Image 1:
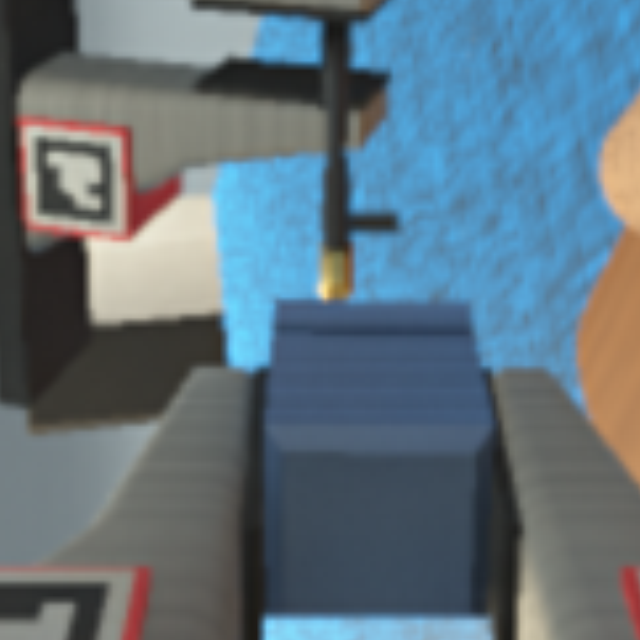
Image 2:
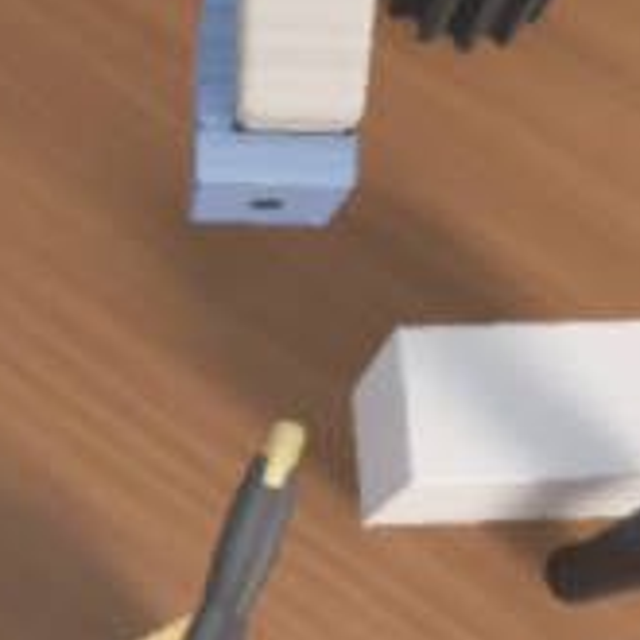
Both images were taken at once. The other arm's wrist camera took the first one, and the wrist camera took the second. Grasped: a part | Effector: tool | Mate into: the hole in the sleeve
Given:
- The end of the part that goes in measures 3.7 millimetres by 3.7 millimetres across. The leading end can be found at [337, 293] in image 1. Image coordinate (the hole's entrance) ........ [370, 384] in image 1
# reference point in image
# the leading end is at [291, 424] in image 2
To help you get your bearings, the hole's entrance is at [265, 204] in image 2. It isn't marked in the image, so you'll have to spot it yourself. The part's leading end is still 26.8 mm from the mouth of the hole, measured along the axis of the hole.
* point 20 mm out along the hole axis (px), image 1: [366, 291]
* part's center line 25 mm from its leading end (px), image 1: [336, 153]
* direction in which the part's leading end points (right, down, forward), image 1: [0.00, 0.57, -0.82]
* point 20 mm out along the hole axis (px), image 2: [260, 369]
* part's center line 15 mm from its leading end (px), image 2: [248, 542]
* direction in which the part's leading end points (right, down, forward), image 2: [0.34, -0.94, 0.00]
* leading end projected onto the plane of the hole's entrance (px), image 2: [298, 198]
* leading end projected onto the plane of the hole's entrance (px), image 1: [338, 418]
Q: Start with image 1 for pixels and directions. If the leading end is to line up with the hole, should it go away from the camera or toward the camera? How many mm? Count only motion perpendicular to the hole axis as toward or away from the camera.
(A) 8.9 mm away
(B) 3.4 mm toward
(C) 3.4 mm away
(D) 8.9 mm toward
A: B
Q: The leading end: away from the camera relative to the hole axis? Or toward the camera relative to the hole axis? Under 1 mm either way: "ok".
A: away
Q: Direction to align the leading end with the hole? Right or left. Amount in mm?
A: 3.1 mm right
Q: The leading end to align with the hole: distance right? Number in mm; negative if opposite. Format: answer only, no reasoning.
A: 3.1
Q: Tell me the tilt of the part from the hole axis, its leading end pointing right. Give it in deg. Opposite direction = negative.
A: -1
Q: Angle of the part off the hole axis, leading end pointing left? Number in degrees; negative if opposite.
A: 1
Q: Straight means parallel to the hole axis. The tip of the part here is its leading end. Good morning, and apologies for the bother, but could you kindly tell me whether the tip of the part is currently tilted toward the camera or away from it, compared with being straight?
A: Away
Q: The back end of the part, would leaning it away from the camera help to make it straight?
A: Yes
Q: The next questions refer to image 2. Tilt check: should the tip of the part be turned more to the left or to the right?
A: left
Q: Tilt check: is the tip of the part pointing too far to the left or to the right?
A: right
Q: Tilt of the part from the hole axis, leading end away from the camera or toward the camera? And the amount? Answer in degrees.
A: 2° away
